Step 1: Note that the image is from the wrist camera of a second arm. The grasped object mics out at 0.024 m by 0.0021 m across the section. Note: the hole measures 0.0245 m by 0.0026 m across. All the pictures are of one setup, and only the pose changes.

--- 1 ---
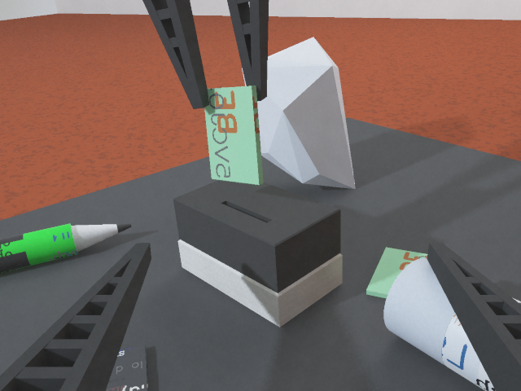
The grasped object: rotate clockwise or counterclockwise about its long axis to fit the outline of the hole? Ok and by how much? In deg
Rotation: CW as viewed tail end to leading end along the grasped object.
clockwise, 3.3°
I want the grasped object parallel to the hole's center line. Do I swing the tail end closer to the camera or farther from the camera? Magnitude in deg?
closer, 11.6°
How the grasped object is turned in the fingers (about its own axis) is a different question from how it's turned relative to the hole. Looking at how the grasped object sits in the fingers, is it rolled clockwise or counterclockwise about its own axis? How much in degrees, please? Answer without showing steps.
clockwise, 22.3°

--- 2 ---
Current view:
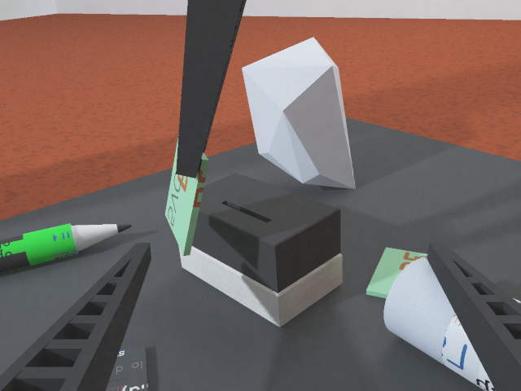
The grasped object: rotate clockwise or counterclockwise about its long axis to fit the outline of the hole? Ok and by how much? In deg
counterclockwise, 20.7°
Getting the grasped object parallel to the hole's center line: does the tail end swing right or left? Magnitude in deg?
left, 16.7°
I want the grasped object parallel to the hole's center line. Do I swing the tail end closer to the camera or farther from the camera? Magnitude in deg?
farther, 3.7°
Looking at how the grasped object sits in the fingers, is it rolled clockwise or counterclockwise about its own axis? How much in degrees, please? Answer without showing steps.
counterclockwise, 24.1°

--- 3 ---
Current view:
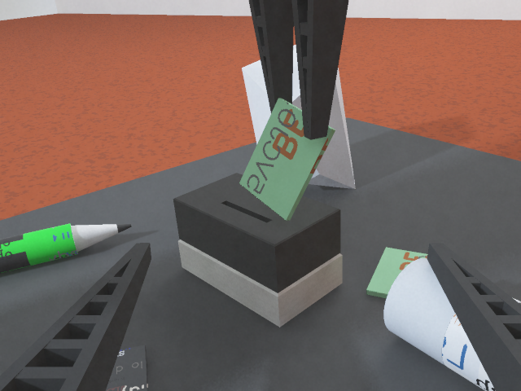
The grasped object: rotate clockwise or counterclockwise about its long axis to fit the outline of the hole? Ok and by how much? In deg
counterclockwise, 0.6°
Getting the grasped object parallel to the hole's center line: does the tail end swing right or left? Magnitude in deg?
left, 28.5°
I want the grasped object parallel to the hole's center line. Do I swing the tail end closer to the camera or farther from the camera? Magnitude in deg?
closer, 5.3°
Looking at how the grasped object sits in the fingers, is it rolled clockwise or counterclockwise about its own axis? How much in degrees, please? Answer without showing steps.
counterclockwise, 20.4°

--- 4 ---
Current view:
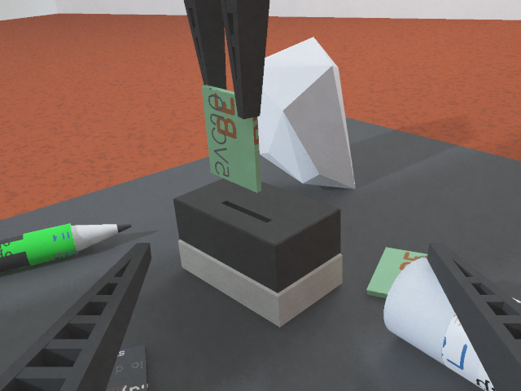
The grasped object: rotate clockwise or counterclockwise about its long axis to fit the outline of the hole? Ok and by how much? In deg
clockwise, 0.8°
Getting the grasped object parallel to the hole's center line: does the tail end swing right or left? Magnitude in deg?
left, 0.8°
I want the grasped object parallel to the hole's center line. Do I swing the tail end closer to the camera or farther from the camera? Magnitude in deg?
farther, 3.3°
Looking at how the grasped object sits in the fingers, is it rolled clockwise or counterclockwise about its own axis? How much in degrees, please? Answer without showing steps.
counterclockwise, 17.5°

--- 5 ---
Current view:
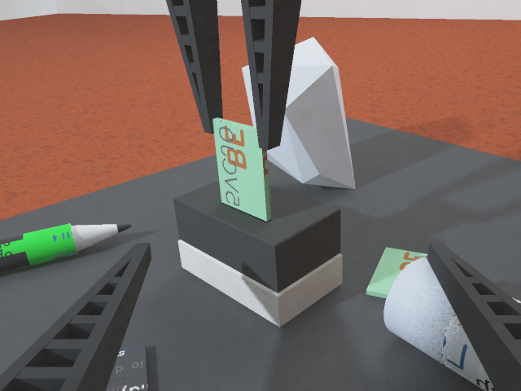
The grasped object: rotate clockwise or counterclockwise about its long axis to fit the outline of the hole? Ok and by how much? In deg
0.0°
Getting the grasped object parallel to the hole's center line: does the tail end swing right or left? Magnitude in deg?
0.0°
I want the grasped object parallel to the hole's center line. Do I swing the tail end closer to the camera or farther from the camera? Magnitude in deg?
0.0°
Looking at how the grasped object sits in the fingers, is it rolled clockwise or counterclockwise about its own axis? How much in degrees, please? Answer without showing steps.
0.0°

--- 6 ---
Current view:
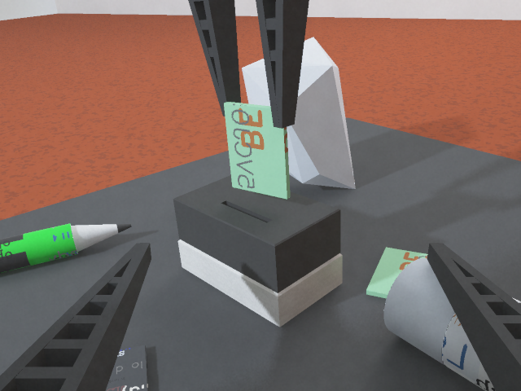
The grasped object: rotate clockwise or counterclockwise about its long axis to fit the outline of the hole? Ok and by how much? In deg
clockwise, 11.9°
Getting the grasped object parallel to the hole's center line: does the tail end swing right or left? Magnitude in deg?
right, 0.2°
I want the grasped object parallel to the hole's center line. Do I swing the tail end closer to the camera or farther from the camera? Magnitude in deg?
closer, 0.1°
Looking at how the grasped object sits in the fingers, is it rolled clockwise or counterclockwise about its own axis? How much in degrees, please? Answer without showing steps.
counterclockwise, 14.7°

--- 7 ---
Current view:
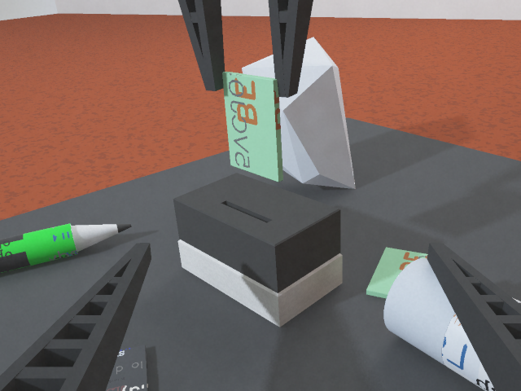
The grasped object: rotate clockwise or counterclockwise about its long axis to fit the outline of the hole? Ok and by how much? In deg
counterclockwise, 1.6°
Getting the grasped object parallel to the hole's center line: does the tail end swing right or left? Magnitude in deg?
left, 0.2°
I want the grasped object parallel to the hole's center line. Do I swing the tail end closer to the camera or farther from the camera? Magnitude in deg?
closer, 0.9°
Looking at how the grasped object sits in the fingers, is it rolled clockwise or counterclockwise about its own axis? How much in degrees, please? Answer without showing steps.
clockwise, 15.2°

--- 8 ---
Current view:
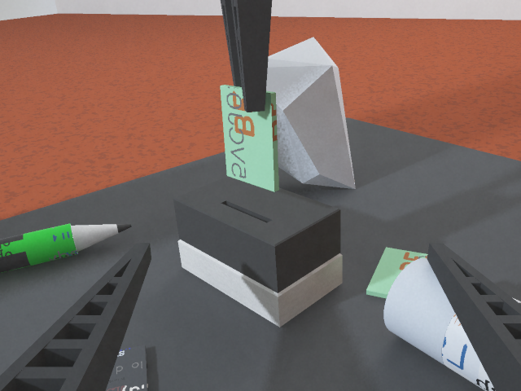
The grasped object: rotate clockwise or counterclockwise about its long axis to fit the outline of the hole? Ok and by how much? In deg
counterclockwise, 0.1°
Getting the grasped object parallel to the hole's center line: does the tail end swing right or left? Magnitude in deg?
left, 1.3°
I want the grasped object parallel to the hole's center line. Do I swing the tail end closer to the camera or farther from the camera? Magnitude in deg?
closer, 2.6°
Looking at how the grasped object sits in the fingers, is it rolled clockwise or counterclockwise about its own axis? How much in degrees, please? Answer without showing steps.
counterclockwise, 31.2°
